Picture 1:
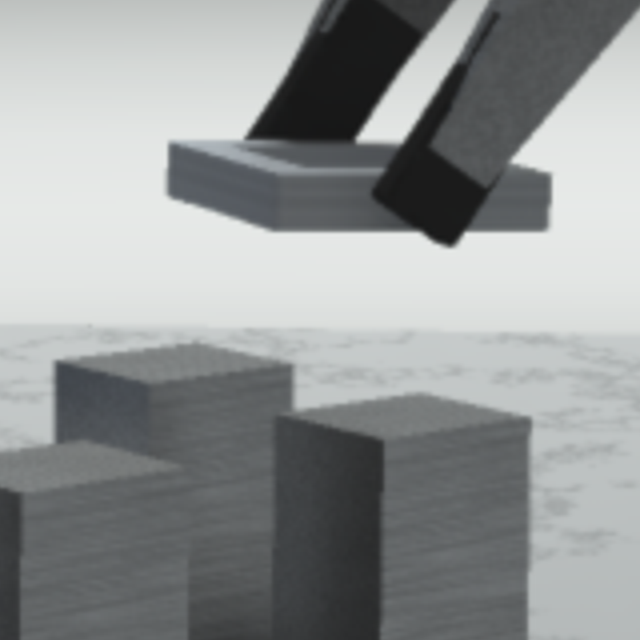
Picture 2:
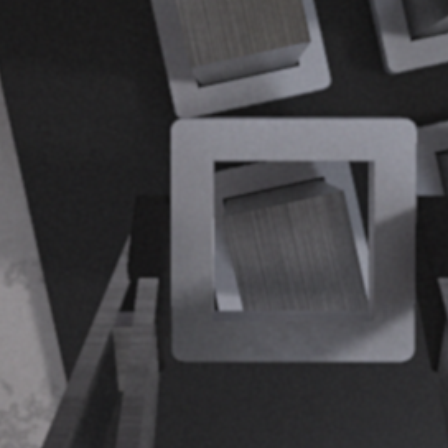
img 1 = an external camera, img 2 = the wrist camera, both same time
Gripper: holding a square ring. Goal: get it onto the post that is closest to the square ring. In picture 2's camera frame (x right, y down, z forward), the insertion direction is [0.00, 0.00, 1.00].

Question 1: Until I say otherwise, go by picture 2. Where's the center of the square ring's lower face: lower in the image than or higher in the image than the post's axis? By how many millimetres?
higher, 7 mm
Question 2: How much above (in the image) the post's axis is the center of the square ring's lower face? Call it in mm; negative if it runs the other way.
7
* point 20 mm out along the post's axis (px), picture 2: (303, 280)
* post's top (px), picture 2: (296, 264)
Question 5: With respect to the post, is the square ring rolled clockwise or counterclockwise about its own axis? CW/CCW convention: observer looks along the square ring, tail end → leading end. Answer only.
clockwise
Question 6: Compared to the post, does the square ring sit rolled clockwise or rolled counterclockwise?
clockwise
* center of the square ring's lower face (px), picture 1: (355, 213)
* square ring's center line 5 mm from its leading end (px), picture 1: (358, 170)
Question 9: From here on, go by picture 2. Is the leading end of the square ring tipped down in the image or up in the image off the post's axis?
up
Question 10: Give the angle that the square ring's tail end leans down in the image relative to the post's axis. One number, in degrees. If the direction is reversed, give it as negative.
3
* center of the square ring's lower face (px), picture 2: (291, 234)
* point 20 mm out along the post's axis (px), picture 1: (405, 242)
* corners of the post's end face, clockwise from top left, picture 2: (222, 217), (344, 190), (370, 312), (249, 339)
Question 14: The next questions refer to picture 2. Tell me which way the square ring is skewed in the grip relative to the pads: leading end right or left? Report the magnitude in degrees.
0 degrees
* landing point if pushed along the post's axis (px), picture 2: (284, 221)
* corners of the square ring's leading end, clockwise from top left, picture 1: (160, 195), (428, 195), (554, 232), (275, 233)
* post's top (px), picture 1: (403, 415)
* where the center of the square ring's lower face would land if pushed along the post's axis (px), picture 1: (352, 423)
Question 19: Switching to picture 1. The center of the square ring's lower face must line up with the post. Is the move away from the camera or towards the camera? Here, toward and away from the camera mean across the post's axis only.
away
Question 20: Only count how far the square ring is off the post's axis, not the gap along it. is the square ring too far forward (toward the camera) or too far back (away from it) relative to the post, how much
too far forward, 5 mm
